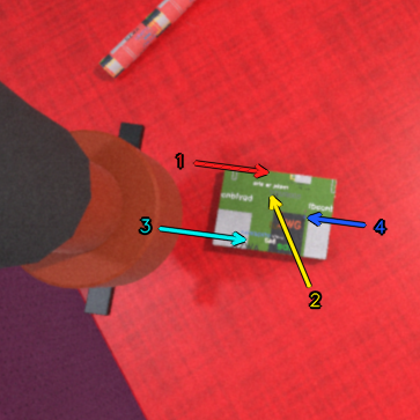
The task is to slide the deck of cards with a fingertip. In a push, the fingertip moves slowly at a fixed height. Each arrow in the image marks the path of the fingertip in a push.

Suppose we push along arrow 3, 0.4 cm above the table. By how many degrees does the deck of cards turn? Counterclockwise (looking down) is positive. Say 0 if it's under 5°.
10
